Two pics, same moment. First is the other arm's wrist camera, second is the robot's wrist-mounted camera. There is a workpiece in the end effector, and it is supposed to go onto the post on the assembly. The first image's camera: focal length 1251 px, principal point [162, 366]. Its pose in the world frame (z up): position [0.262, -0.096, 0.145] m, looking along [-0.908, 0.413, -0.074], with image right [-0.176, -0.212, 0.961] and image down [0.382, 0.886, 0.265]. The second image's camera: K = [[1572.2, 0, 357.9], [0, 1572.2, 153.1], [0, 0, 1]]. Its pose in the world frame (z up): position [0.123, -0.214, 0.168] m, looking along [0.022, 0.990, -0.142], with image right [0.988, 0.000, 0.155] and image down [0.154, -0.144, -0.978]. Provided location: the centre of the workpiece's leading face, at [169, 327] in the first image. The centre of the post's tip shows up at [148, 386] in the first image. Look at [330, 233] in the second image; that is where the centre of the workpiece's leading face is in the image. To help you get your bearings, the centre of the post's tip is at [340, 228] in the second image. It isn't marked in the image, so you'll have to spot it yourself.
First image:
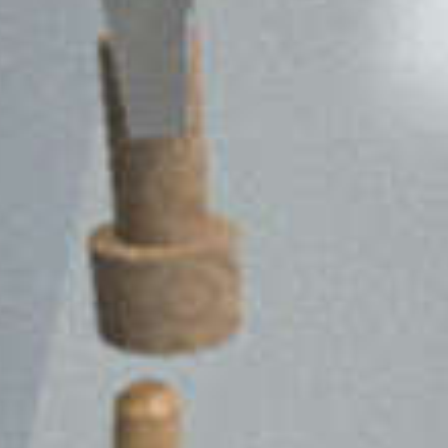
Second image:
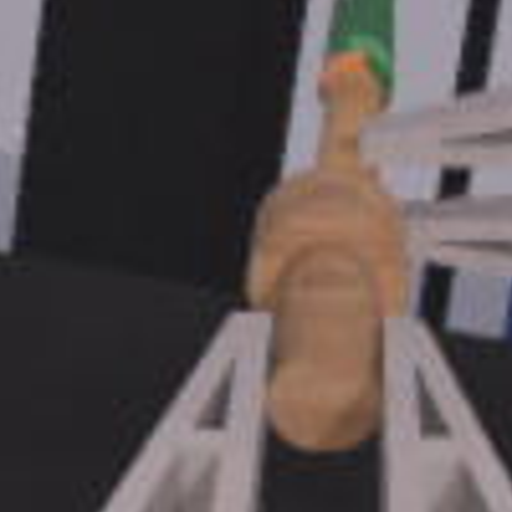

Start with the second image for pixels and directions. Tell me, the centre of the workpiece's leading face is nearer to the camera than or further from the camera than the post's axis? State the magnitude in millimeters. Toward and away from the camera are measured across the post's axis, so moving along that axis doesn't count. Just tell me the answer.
Nearer, 2.2 mm

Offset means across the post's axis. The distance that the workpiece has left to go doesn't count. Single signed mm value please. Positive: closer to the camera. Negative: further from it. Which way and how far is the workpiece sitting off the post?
2.2
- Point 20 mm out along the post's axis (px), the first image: [152, 226]
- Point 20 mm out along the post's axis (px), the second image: [333, 298]
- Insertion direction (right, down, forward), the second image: [0.03, -0.32, 0.95]

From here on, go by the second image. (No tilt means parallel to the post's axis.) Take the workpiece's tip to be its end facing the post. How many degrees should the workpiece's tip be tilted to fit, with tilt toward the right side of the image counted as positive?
2°

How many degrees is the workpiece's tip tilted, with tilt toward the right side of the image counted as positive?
-2°
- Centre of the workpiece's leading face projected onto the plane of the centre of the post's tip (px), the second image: [333, 210]
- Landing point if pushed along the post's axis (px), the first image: [167, 384]
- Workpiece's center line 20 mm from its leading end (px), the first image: [157, 162]

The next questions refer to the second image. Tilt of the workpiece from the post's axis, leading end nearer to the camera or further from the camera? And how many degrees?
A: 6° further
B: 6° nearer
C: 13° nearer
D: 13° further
B
